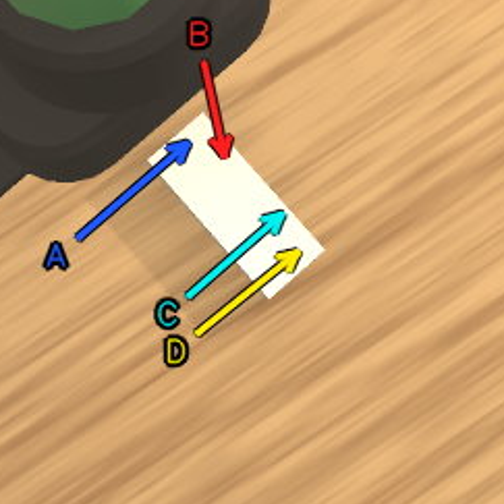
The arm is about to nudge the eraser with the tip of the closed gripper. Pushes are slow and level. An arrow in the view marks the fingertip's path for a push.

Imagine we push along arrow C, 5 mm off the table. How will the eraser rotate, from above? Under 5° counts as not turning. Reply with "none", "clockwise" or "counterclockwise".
counterclockwise
